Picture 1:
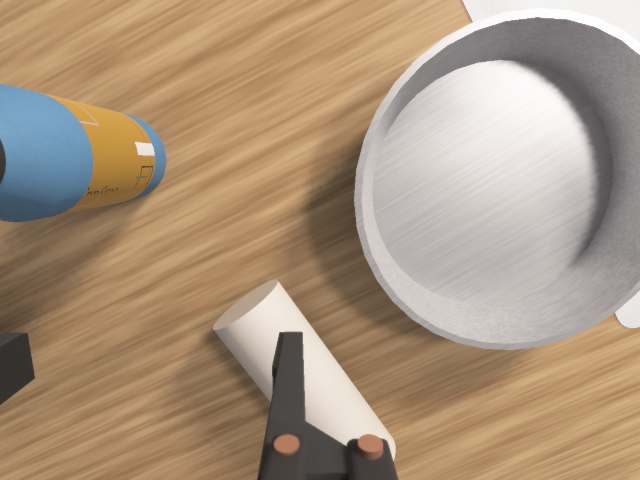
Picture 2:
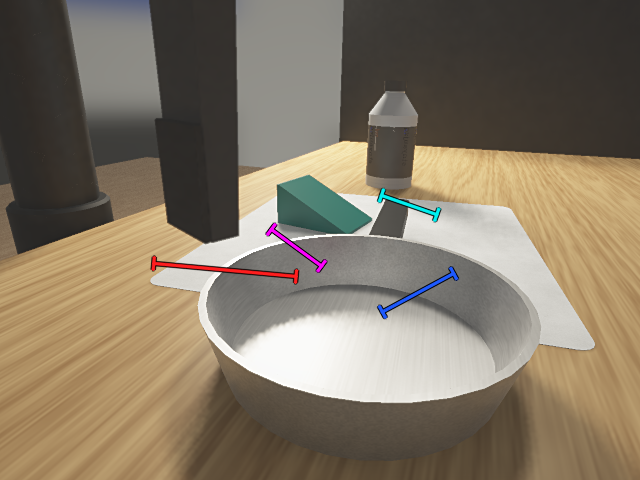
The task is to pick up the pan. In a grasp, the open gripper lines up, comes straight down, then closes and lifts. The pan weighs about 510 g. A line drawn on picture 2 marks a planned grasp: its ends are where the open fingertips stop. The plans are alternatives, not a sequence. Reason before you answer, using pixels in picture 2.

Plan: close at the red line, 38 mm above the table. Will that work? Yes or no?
Open fingertips: (153, 263) and (296, 276)
Way in: clear.
Between the pads: nothing. They close 3 mm short of it.
Answer: No

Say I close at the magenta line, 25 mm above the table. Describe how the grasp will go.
Open fingertips: (271, 229) and (321, 266)
Way in: clear.
The fingers overlap it by 11 mm from their tips.
Width at the pads: 8 mm
Once gripped, the pads press on it about 10° from head-on.
Weight: about 510 g
Center of mass: (363, 319), 70 mm horizontally from the middle of where it's gripped
That's more twist than the pads can resist.
Answer: It swings in the fingers, since they grip too far from its center of mass.
